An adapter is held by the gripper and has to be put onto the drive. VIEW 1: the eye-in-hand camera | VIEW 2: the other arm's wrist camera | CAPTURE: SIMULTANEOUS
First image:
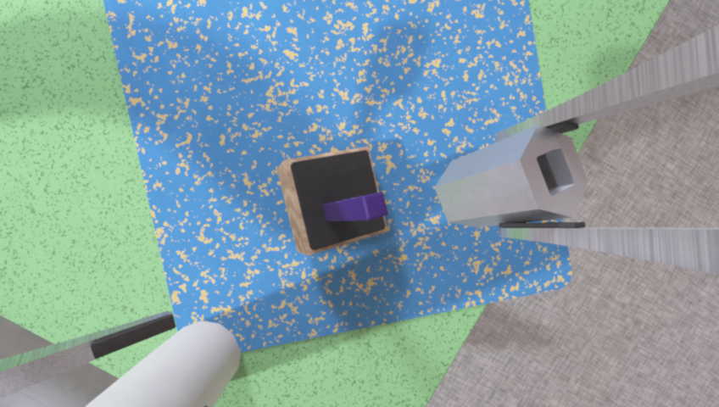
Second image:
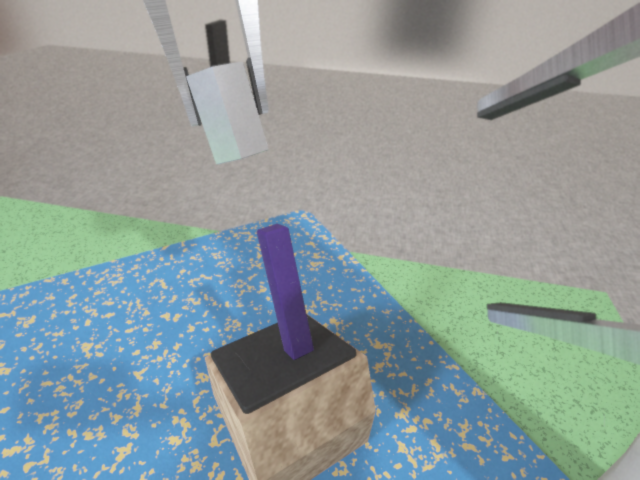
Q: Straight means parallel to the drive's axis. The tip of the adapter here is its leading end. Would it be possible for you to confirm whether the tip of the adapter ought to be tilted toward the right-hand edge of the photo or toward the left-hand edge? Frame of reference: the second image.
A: It ought to be tilted toward the left-hand edge.
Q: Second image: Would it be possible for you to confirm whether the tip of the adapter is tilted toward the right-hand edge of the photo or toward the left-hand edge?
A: It is tilted toward the right-hand edge.
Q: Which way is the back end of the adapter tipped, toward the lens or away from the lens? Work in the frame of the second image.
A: Toward the lens
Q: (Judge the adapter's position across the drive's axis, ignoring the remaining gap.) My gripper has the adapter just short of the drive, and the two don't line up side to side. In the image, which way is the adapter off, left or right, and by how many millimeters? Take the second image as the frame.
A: Left, 6 mm
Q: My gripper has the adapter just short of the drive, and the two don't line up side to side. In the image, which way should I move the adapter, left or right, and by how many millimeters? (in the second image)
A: Right, 6 mm
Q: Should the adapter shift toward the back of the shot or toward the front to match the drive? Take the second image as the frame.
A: Toward the front
